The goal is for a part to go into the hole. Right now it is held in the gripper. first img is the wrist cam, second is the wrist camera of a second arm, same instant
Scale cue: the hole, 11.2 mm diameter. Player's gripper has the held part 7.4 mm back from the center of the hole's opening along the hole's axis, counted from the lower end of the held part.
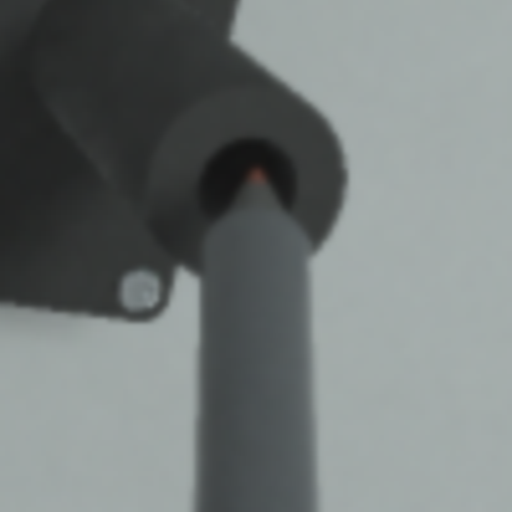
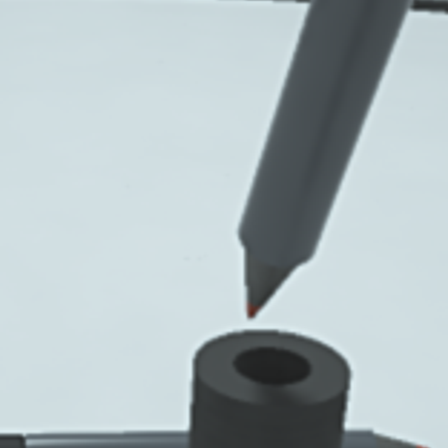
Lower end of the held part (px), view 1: (256, 174)
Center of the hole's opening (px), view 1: (248, 187)
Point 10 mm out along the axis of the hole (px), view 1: (274, 213)
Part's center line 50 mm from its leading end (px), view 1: (256, 471)
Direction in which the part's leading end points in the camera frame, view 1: [0.00, -0.58, 0.82]
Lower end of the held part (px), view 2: (250, 317)
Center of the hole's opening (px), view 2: (272, 365)
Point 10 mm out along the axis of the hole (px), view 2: (279, 301)
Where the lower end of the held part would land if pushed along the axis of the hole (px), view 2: (246, 364)
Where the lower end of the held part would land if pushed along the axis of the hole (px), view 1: (236, 156)
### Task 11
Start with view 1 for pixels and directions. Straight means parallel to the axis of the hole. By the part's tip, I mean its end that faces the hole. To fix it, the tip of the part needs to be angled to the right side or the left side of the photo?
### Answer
It needs to be angled to the left side.
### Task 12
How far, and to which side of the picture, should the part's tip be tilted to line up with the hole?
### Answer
16° to the left
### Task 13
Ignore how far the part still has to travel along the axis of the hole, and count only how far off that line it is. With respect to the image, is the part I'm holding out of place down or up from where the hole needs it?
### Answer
up
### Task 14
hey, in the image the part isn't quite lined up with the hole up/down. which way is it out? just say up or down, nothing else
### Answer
up
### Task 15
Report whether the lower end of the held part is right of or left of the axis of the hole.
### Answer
Left
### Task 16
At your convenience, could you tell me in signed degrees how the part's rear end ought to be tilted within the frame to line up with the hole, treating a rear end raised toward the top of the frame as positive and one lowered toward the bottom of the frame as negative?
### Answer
+14°
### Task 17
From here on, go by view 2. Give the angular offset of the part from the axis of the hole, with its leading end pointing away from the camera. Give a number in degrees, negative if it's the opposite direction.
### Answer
19
